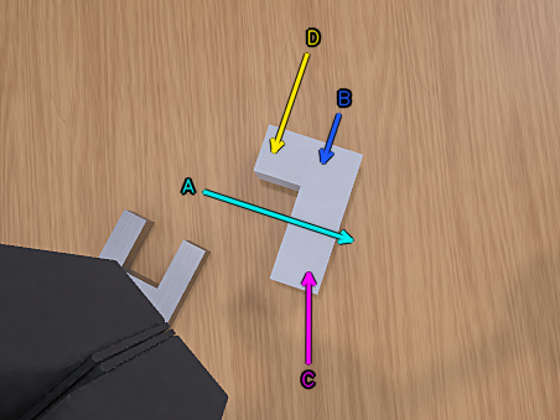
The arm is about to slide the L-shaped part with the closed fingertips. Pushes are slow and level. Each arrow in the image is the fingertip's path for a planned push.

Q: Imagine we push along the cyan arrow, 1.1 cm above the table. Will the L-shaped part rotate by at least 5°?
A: Yes.
